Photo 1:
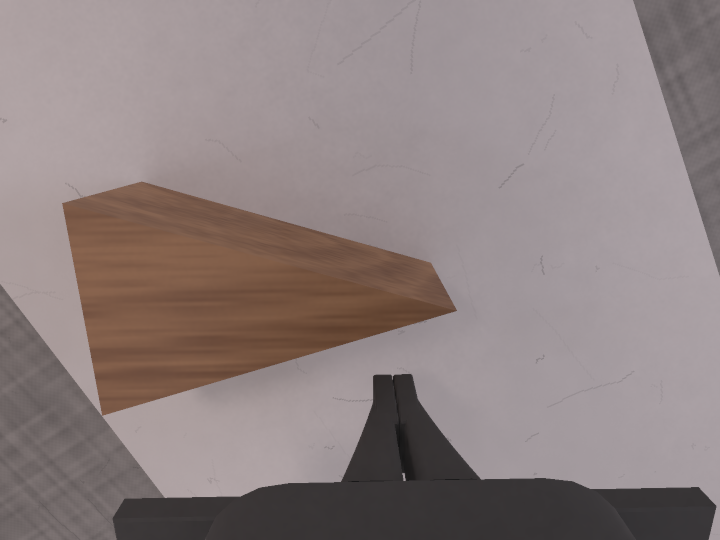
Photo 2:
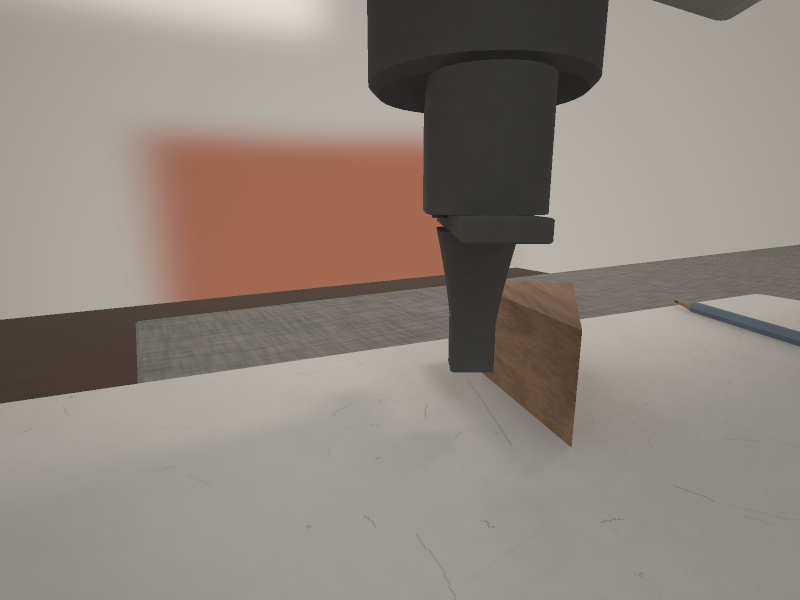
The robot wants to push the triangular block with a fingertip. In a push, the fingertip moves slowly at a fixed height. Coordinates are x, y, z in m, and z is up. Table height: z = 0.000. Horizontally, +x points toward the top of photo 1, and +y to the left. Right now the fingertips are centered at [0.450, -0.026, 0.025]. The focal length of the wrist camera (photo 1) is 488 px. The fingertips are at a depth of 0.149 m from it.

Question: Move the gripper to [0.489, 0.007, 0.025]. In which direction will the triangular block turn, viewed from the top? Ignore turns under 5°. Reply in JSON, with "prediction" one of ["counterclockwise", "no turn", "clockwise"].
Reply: {"prediction": "counterclockwise"}

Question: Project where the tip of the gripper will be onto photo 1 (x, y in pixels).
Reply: [276, 275]

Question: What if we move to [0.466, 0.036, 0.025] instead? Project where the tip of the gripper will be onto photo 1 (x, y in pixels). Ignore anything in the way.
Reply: [182, 349]

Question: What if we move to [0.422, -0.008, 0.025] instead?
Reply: [332, 473]

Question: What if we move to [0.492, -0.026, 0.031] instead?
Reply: [397, 270]

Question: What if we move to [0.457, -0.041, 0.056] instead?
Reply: [464, 444]

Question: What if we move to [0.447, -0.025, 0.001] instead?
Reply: [383, 367]
